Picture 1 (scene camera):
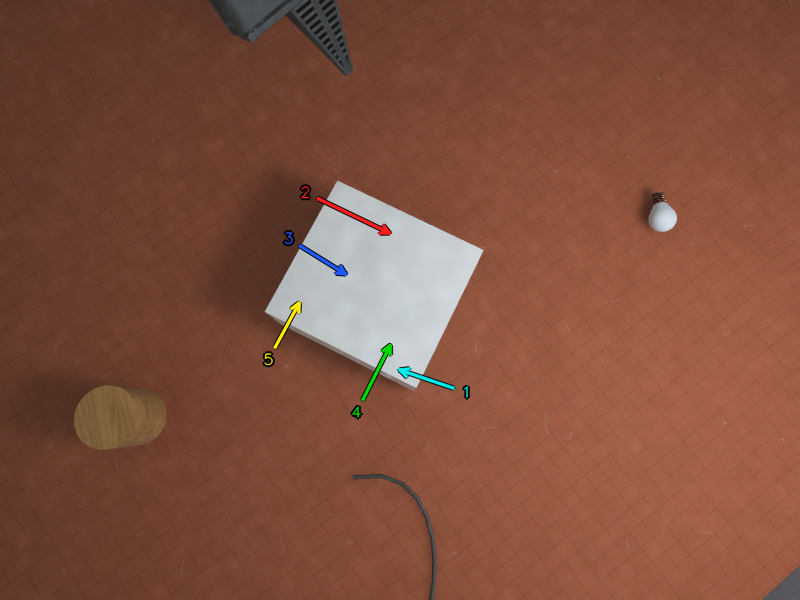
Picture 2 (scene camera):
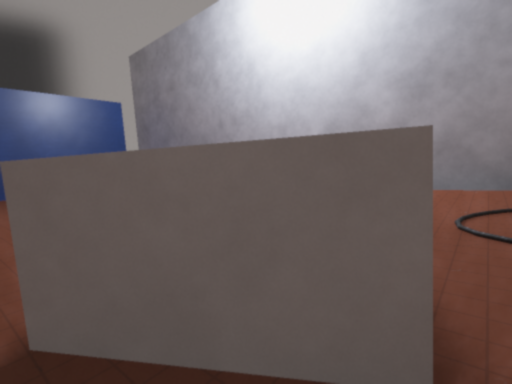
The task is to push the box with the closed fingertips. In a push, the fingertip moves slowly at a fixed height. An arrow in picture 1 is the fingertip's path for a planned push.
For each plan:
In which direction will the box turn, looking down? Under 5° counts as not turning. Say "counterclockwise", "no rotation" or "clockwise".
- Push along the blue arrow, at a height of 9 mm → no rotation
